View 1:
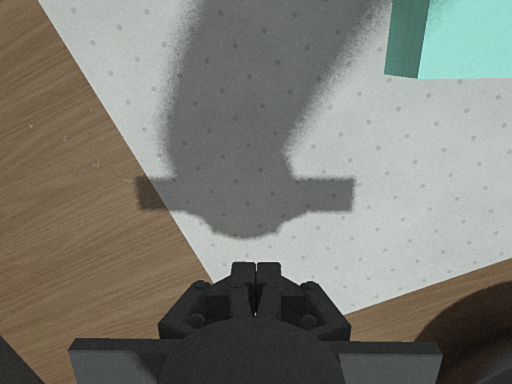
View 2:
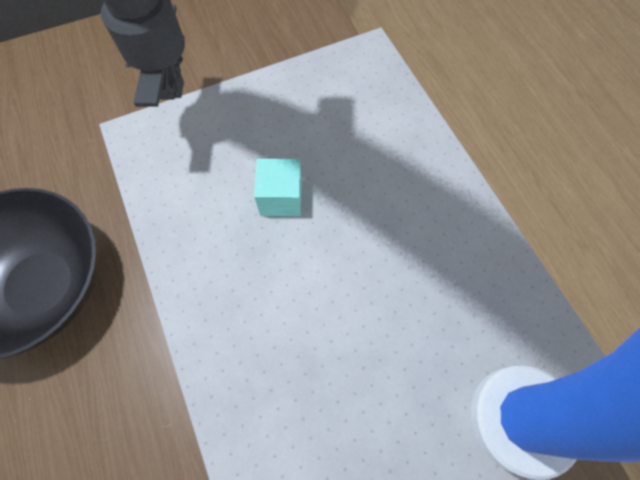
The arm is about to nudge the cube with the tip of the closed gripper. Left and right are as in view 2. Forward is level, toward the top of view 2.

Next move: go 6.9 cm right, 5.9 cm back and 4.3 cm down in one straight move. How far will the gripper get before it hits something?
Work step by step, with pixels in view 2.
Path of the gripper's tip: [173, 89] to [243, 161]
Height above the table: 6.5 cm to 2.1 cm
Nothing is in the way.
Answer: All the way
